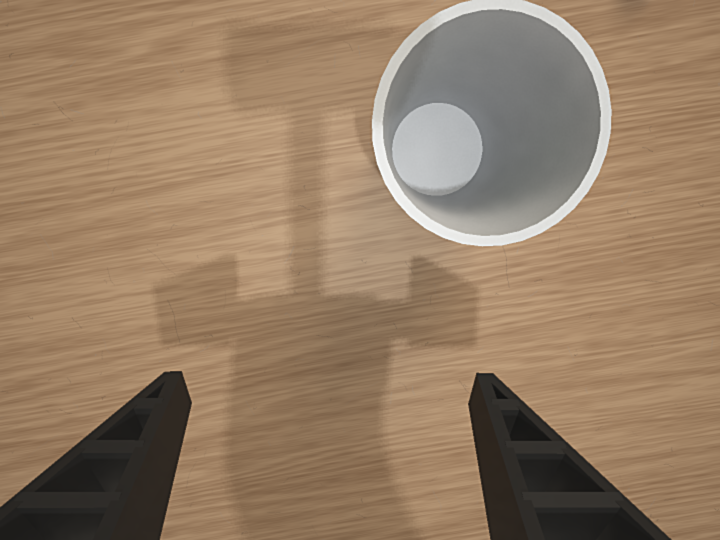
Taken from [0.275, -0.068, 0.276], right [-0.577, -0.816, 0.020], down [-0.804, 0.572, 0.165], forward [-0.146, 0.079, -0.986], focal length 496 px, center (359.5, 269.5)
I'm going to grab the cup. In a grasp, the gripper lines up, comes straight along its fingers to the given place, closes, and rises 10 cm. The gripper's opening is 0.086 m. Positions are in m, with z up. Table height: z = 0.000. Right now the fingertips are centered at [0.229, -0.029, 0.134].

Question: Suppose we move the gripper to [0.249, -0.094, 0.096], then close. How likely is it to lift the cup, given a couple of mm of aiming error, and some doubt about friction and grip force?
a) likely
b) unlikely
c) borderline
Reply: c

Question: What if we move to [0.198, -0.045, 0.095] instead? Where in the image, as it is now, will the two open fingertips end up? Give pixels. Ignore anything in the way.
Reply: [305, 386] and [527, 387]

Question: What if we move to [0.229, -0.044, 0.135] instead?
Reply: [227, 360] and [517, 361]

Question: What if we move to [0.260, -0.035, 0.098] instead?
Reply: [179, 272] and [416, 274]

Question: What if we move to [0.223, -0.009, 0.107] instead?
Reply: [177, 402] and [417, 403]
